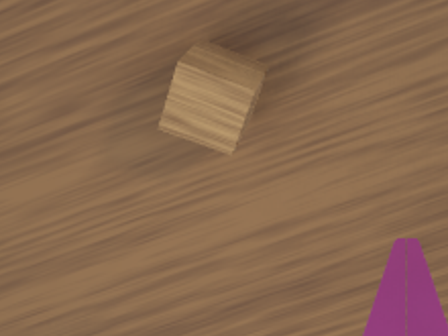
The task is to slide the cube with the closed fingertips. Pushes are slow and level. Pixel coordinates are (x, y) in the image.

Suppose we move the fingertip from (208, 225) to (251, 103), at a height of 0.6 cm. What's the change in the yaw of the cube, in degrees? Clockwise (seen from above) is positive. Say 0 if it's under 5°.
-38

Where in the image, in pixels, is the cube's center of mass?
(215, 96)

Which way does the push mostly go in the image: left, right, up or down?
up
